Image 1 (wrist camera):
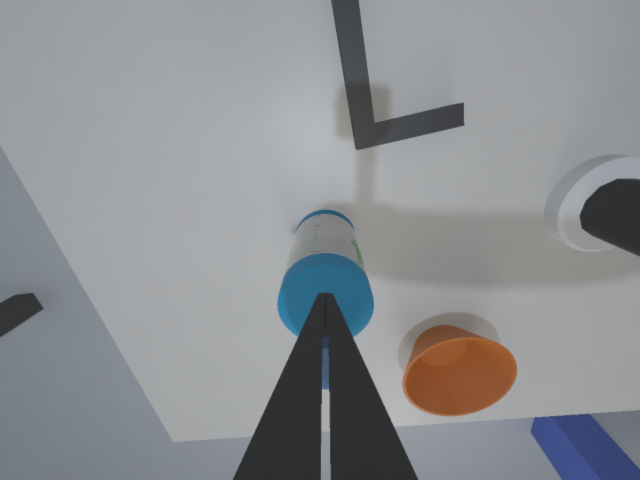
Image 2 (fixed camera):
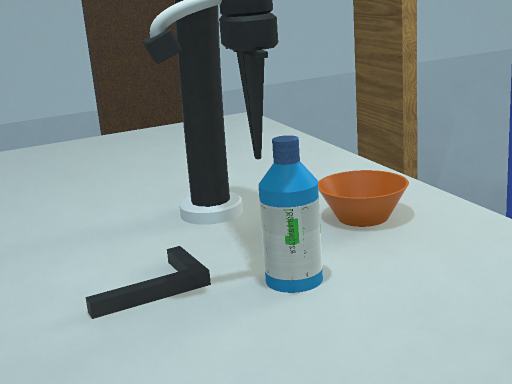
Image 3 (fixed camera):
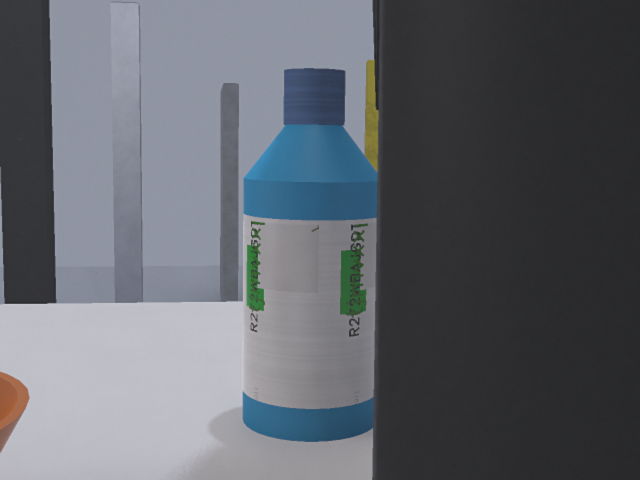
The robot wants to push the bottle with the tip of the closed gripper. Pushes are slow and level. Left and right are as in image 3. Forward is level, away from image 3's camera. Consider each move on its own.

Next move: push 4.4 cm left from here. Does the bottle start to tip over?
Yes.

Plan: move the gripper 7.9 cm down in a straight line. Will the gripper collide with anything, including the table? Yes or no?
Yes

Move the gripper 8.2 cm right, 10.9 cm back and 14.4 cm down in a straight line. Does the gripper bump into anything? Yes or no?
Yes
